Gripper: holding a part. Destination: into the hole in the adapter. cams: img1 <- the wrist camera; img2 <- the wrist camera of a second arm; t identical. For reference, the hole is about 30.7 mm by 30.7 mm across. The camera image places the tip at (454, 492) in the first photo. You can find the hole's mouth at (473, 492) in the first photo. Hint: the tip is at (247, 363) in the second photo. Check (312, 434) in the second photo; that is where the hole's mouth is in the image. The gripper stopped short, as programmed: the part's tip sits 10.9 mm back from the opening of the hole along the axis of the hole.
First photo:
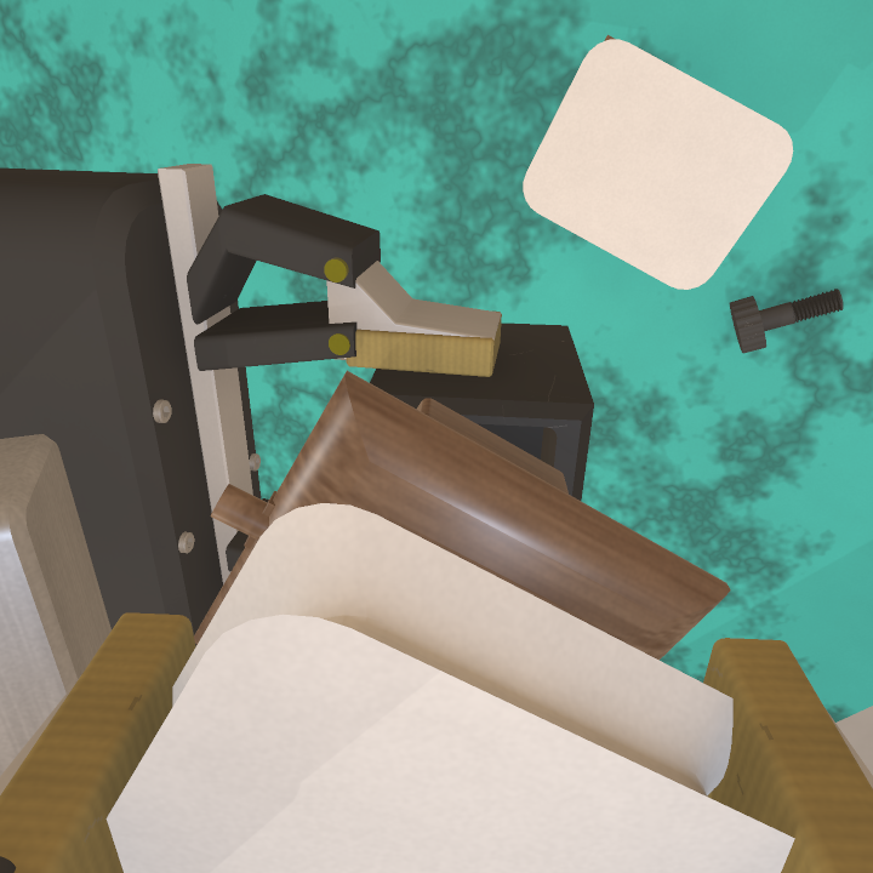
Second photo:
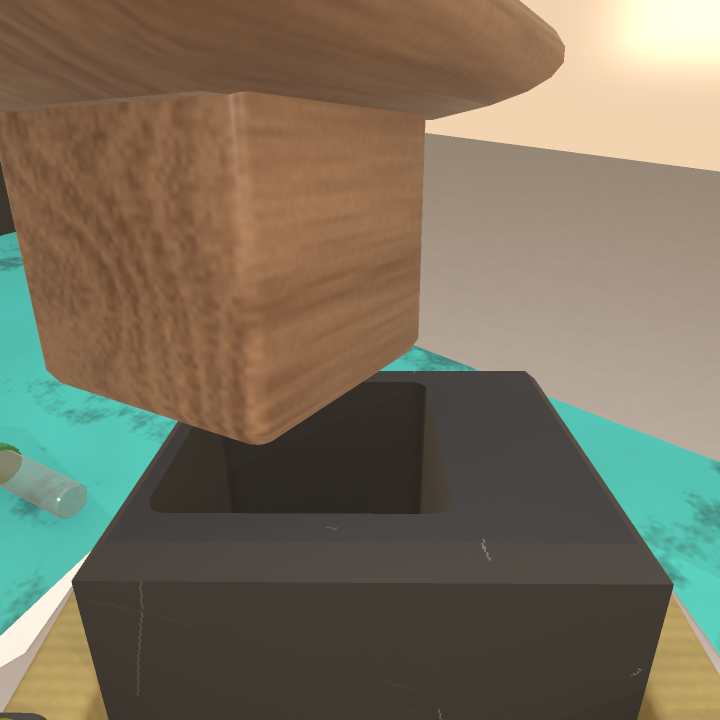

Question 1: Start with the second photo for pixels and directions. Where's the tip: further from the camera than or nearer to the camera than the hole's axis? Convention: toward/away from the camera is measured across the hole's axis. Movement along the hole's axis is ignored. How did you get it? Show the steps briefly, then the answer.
The second photo: tip at (247, 363), hole at (312, 434)
The first photo: tip at (454, 492), hole at (473, 492)
Let g be the gap along the axis, d the offset away from the second photo's camera, and s the offset to the right in the second photo
s ≈ -6.9 mm
In the second photo it looks 8.1 mm out along the axis: 0.87 g + 0.5 d + 0.03 s = 8.1
In the first photo it looks -3.5 mm across the axis (right is positive): 0.98 d + 0.18 s = -3.5
Solving: g = 10.9 mm, d = -2.3 mm
Answer: nearer
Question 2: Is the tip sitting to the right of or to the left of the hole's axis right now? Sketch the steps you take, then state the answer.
Tip at (247, 363), hole at (312, 434)
Gap along the axis ≈ 10.9 mm
Pushed straight in, it lands at (254, 448)
Its miss has a component of 58.3 px to the left
Scale that way ≈ 8.38 px/mm
Offset = 58.3 / 8.38 = 7.0 mm
Answer: left
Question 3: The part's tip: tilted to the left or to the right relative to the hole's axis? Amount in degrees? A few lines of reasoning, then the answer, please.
Tip at (247, 363)
30 mm back along its center line: (221, 55)
If it were straight, that would be at (218, 53)
The difference has a component of 2.5 px to the right
At about 11.33 px/mm, that's 2.5 / 11.33 = 0.2 mm
Its tail end leans asin(0.2 / 30) = 0° that way
Answer: 0 degrees
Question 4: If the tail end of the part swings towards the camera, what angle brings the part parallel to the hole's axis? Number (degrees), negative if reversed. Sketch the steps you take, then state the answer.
Tip at (247, 363)
30 mm back along its center line: (221, 55)
If it were straight, that would be at (218, 53)
The difference has a component of 1.7 px further from the camera
At about 1.68 px/mm, that's 1.7 / 1.68 = 1.0 mm
Its tail end leans asin(1.0 / 30) = 2° that way, so its tip points nearer to the camera
Answer: 2
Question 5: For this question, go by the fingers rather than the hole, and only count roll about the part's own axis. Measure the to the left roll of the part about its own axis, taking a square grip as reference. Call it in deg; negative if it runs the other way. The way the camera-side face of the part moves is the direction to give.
30
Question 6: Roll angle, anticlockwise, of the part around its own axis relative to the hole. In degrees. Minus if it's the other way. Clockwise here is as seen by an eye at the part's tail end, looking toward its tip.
-30
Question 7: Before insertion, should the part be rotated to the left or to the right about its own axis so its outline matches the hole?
right
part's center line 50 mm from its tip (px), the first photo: (446, 720)
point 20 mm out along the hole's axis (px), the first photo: (470, 552)
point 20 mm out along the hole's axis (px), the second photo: (304, 274)
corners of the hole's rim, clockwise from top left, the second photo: (219, 382), (425, 382), (455, 514), (141, 512)
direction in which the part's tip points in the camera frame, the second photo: [0.01, 0.94, 0.35]
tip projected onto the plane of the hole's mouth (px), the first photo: (457, 463)
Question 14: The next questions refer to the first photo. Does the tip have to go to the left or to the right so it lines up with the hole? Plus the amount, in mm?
right, 3.7 mm
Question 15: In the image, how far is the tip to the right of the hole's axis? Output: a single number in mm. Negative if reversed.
-3.7
